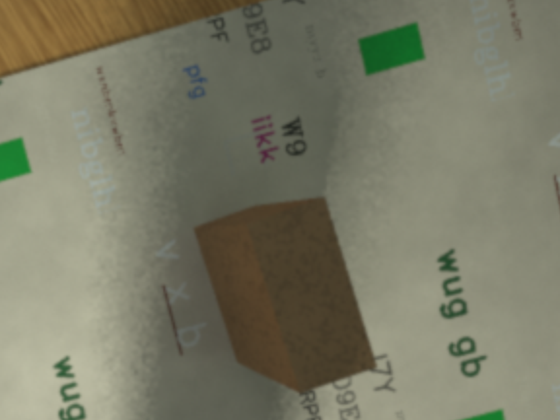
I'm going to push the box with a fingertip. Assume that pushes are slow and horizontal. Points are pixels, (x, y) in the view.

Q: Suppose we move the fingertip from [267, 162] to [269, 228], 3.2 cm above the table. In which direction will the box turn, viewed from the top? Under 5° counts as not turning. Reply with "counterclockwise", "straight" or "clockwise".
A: straight

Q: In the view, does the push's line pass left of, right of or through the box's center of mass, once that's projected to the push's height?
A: Through it

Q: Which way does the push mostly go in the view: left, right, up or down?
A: down
